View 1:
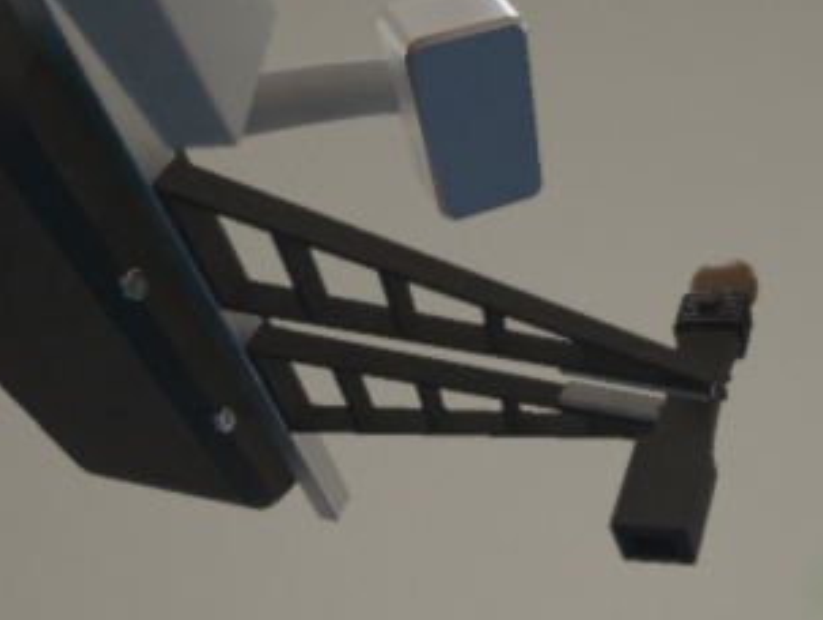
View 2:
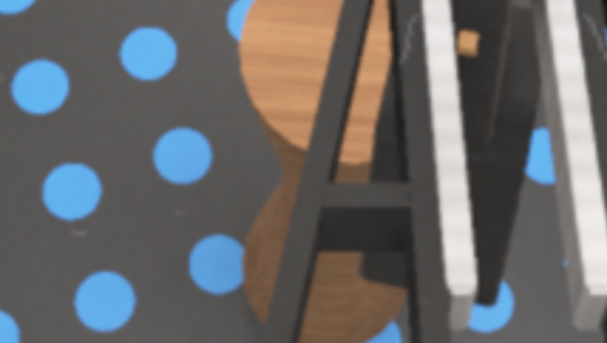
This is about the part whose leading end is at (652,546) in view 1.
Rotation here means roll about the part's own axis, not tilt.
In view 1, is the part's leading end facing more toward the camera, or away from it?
toward
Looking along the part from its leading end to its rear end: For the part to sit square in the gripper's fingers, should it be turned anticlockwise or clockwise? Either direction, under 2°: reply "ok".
clockwise
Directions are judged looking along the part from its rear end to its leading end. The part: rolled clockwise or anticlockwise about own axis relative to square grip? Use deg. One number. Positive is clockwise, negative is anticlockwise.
14
